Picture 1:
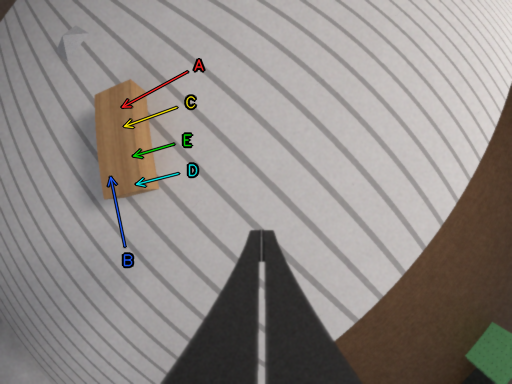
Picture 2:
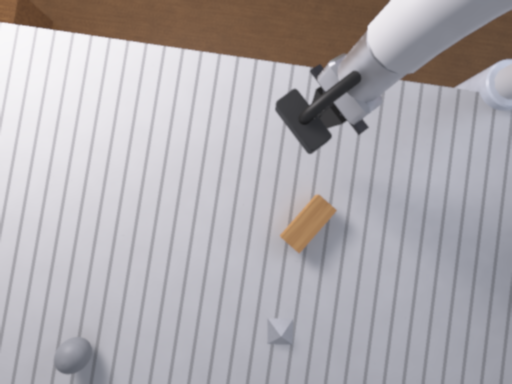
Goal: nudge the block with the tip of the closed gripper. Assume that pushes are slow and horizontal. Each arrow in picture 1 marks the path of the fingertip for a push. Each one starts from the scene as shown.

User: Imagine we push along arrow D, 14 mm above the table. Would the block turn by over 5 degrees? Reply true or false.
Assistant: true

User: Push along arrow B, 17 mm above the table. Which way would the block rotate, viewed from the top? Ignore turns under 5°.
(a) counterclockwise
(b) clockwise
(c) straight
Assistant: b
